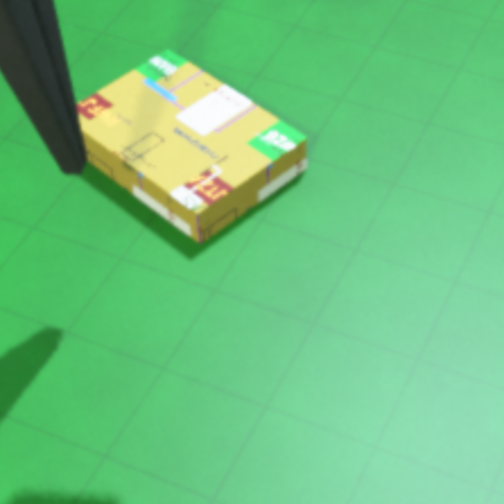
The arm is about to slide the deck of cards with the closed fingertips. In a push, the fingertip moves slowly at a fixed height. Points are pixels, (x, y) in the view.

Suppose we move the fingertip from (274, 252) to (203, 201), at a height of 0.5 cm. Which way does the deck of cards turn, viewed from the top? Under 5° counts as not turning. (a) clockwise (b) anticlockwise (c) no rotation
a
